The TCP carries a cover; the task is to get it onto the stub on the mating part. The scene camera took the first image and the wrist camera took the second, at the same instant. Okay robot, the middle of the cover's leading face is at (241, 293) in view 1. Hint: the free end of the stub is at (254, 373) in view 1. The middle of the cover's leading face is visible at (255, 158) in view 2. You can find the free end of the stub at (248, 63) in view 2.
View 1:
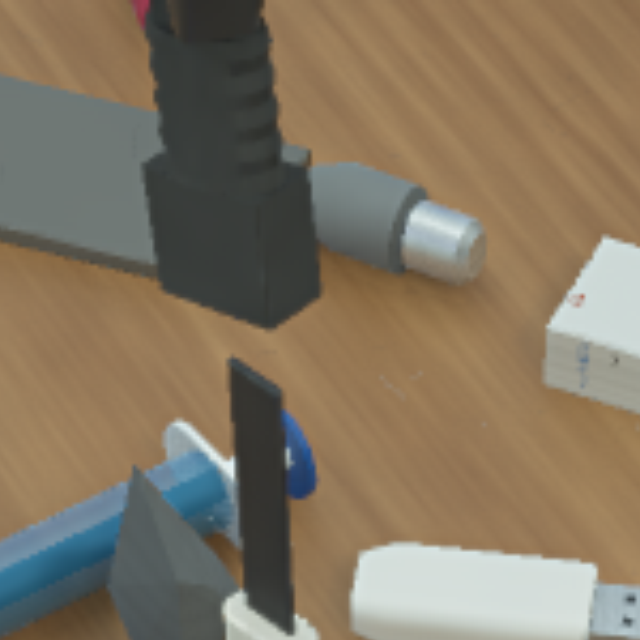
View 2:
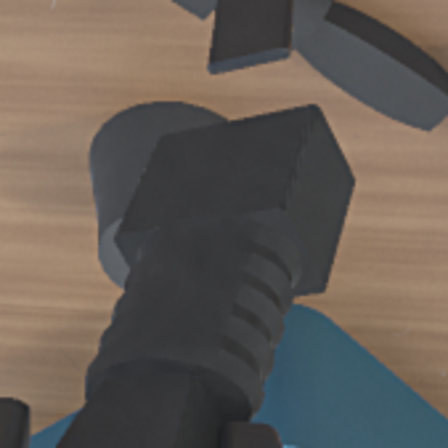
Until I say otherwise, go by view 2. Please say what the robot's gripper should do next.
Tilt the cover's tail end 10 degrees to the right, pivoting on its leading end. Turn it 6 degrees clockwise, as seen from its tail end. Move the cover 1.7 mm to the left and 1.7 mm toward the viewer. Then slide it straight on.
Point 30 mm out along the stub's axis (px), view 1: (240, 158)
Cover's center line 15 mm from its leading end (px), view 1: (225, 172)
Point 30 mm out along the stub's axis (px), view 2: (226, 262)
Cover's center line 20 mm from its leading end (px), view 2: (205, 297)
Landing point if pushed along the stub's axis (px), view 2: (263, 77)
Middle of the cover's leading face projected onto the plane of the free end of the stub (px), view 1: (247, 385)

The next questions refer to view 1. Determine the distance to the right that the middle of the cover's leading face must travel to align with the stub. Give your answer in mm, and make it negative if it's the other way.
1.0
